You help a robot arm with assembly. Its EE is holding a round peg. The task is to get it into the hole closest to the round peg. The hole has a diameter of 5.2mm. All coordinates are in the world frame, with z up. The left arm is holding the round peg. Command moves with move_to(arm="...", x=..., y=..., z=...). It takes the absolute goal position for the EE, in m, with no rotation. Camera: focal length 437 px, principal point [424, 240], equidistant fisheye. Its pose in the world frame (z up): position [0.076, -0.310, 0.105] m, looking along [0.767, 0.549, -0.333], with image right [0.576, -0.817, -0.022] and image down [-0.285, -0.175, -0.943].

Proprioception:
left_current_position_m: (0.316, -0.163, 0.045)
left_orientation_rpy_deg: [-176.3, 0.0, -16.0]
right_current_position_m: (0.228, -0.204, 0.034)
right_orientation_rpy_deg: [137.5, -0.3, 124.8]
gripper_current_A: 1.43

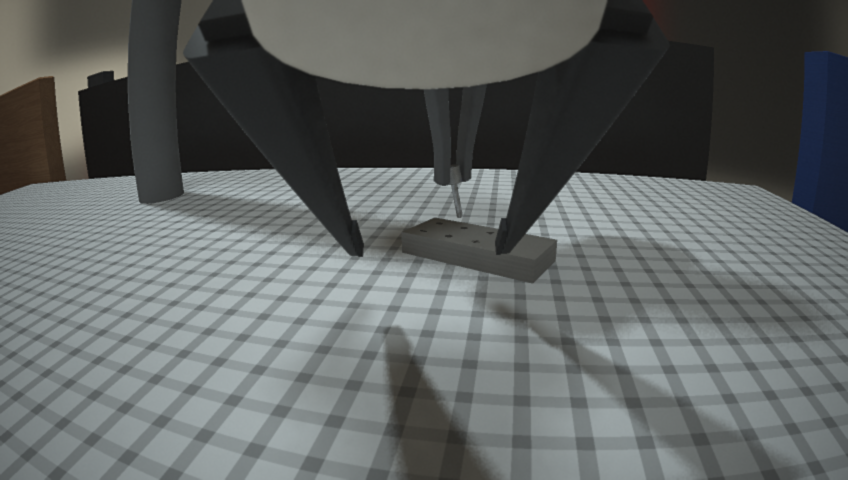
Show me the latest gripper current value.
1.43 A
